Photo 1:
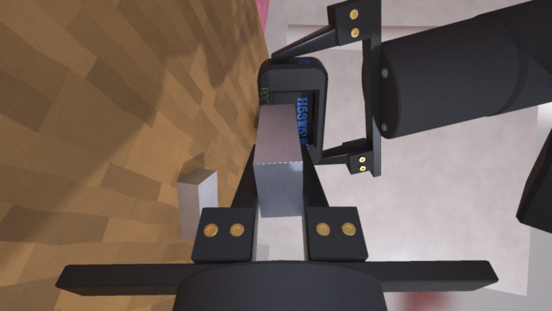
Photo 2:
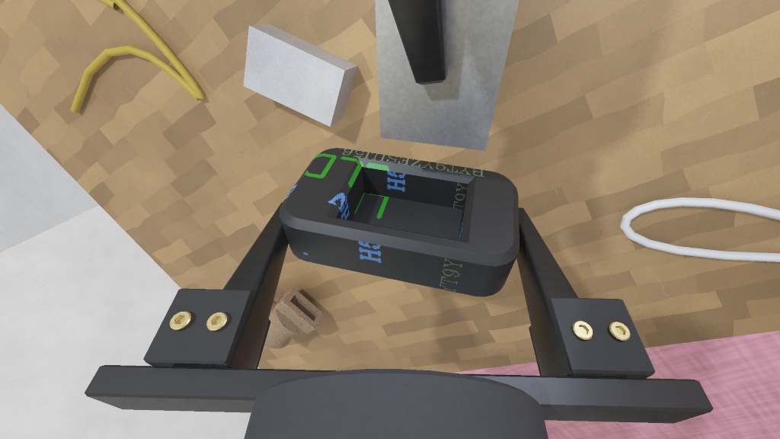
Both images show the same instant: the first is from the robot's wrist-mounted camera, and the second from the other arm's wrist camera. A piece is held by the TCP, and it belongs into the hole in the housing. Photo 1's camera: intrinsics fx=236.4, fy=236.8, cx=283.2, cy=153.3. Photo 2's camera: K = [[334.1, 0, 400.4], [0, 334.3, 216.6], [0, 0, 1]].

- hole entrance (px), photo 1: (294, 122)
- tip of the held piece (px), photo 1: (279, 129)
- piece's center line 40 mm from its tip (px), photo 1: (279, 181)
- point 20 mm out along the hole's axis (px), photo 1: (296, 140)
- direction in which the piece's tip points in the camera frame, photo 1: [-0.02, -0.58, 0.81]
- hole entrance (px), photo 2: (406, 194)
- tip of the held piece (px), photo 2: (436, 127)
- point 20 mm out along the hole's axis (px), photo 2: (409, 134)
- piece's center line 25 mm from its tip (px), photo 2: (445, 25)
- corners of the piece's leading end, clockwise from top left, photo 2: (394, 108), (487, 118), (485, 150), (380, 137)
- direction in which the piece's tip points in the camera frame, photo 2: [-0.01, 0.70, 0.71]
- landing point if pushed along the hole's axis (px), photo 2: (430, 179)
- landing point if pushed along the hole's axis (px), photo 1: (278, 114)

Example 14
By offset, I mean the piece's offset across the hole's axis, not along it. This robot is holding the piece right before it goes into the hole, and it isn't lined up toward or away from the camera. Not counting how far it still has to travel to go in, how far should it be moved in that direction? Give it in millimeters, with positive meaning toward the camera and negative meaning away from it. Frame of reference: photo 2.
+8.0 mm

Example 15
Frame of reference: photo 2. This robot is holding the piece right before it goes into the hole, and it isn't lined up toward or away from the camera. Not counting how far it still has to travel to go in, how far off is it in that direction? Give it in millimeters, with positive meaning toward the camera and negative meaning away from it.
-8.0 mm

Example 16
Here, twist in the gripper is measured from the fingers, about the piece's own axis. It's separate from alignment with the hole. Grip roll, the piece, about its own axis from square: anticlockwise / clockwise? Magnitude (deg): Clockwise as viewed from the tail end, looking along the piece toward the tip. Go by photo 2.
anticlockwise, 2.9 deg

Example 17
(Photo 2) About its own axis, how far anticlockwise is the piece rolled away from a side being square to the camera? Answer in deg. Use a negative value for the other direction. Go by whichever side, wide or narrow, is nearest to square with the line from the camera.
-5.0

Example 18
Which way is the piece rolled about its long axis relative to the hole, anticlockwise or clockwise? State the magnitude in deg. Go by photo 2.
anticlockwise, 0.8 deg

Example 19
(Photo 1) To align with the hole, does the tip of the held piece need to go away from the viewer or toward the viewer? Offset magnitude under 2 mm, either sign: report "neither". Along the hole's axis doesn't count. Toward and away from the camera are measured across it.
away

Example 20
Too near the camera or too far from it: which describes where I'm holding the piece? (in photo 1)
Too near the camera.
